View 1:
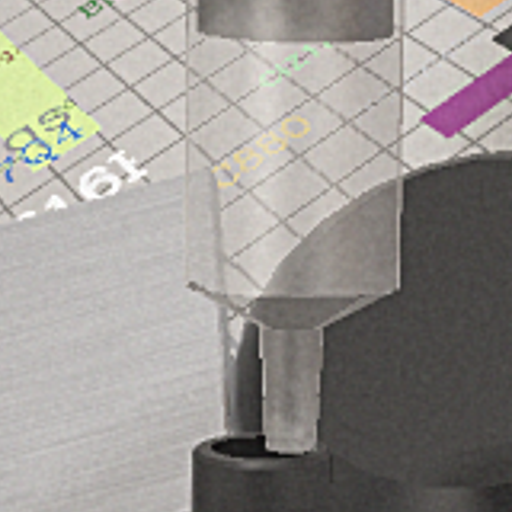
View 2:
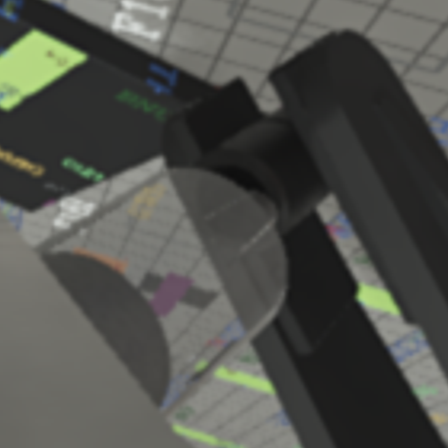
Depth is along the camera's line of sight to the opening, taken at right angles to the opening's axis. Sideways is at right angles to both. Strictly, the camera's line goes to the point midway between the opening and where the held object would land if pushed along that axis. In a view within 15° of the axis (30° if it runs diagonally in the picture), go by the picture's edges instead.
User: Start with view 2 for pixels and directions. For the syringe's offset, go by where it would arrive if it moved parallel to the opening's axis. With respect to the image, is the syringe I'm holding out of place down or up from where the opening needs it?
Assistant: down

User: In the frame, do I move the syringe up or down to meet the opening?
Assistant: up

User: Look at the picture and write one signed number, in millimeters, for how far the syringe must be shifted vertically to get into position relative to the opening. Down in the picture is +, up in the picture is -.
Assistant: -2.0 mm

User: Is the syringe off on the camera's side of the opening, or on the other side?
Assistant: the camera's side

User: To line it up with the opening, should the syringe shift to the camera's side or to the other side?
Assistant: the other side

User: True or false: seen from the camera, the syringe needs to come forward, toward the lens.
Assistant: False
